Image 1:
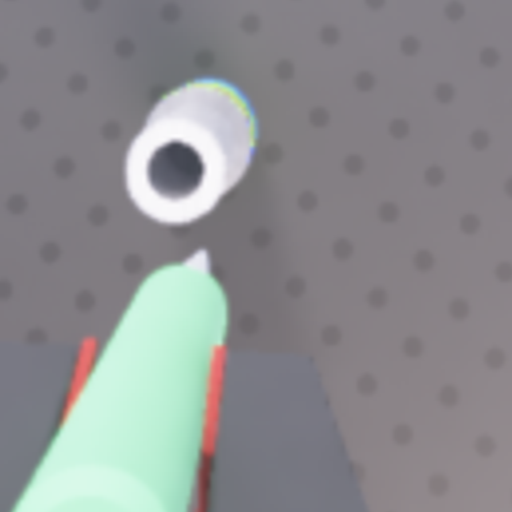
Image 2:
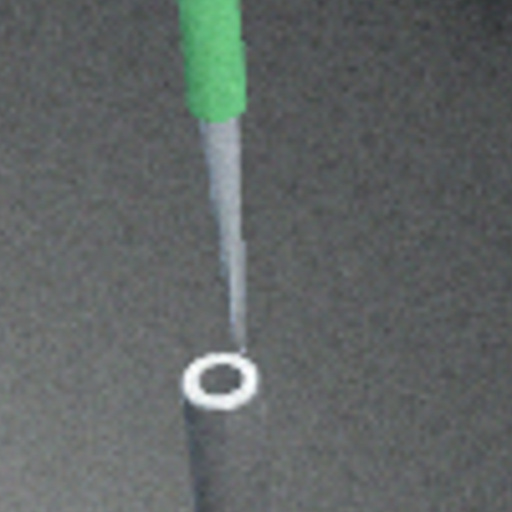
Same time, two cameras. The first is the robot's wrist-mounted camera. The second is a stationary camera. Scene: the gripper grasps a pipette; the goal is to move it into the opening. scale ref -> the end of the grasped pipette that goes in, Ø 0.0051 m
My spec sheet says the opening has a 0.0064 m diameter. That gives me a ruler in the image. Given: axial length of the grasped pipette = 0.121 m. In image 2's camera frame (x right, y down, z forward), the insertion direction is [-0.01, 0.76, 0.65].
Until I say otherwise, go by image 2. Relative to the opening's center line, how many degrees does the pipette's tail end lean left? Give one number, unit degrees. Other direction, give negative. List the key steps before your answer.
Tip at (240, 353)
50 mm back along its center line: (213, 58)
If it were straight, that would be at (213, 58)
The difference has a component of 0.0 px left
At about 8.22 px/mm, that's 0.0 / 8.22 = 0.0 mm
Its tail end leans asin(0.0 / 50) = 0° that way
Answer: 0
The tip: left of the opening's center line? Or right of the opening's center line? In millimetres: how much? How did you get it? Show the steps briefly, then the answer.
Tip at (240, 353), opening at (220, 379)
Gap along the axis ≈ 11.5 mm
Pushed straight in, it lands at (246, 417)
Its miss has a component of 22.2 px right
Scale that way ≈ 7.71 px/mm
Offset = 22.2 / 7.71 = 2.9 mm
Answer: Right, 2.9 mm
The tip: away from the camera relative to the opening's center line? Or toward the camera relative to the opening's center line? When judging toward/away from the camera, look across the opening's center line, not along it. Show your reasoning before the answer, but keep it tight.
Tip at (240, 353), opening at (220, 379)
Gap along the axis ≈ 11.5 mm
Pushed straight in, it lands at (246, 417)
Its miss has a component of 40.6 px toward the camera
Scale that way ≈ 5.32 px/mm
Offset = 40.6 / 5.32 = 7.6 mm
Answer: Toward
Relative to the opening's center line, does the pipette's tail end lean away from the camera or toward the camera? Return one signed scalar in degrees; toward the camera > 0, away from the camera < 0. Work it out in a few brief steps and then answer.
If it were straight, the pipette would be seen about 47° from end-on
It's seen about 47° from end-on
Its tail end leans 47 - 47 = 0°
Answer: 0
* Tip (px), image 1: (201, 256)
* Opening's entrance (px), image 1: (175, 170)
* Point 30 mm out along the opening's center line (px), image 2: (204, 210)
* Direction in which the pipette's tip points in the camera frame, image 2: [-0.01, 0.76, 0.65]
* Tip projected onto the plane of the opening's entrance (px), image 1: (206, 244)
